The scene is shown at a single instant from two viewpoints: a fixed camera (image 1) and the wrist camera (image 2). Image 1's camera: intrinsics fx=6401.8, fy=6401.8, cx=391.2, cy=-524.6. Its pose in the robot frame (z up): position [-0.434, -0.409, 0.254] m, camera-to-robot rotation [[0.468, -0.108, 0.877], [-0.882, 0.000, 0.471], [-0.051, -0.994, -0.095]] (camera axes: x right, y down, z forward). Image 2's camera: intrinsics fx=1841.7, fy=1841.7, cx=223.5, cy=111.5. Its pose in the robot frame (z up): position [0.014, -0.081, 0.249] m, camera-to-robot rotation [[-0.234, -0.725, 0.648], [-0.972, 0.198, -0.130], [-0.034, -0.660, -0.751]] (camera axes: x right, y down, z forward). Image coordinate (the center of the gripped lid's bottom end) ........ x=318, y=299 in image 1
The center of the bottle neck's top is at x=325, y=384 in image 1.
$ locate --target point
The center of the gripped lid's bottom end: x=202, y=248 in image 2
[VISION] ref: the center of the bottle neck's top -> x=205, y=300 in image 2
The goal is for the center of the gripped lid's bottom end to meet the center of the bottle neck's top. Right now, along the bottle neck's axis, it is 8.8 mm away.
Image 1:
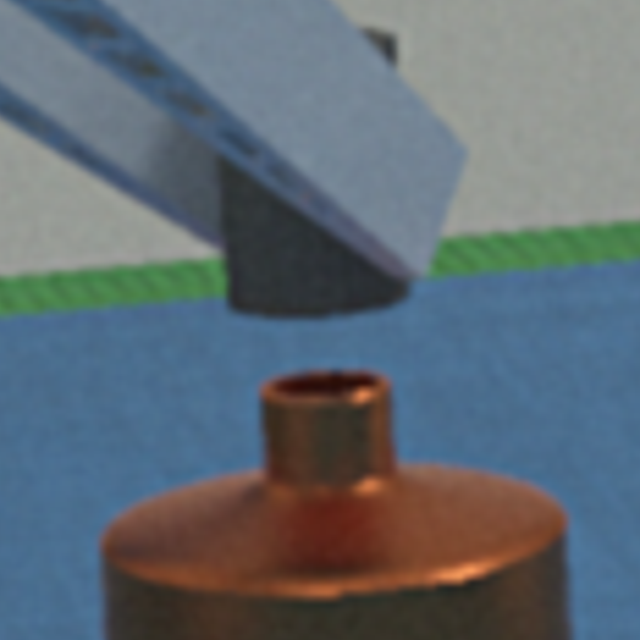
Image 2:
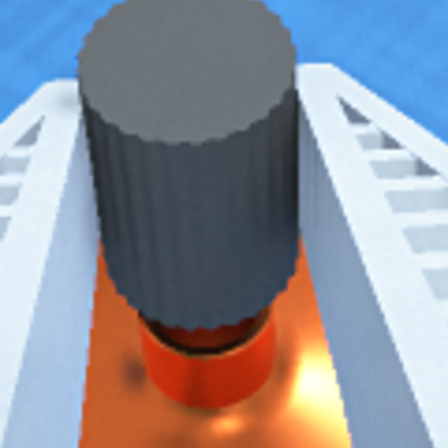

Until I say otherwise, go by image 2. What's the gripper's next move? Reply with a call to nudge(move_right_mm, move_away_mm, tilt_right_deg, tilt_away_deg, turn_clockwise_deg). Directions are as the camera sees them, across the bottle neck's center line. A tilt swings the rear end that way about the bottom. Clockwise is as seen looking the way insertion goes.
nudge(0.0, 0.3, 0, 0, 0)

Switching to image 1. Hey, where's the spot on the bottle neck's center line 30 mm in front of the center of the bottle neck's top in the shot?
x=309, y=90

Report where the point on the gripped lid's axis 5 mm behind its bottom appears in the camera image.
x=316, y=250

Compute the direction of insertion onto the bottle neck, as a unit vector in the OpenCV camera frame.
[0.05, 0.99, 0.10]

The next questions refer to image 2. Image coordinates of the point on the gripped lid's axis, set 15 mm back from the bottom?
x=193, y=146

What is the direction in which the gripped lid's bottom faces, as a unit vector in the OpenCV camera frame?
[0.04, 0.66, 0.75]

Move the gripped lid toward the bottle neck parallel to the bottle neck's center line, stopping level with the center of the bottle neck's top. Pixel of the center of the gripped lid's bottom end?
x=205, y=302

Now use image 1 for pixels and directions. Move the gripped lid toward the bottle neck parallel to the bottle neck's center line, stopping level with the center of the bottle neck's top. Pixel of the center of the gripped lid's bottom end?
x=323, y=384
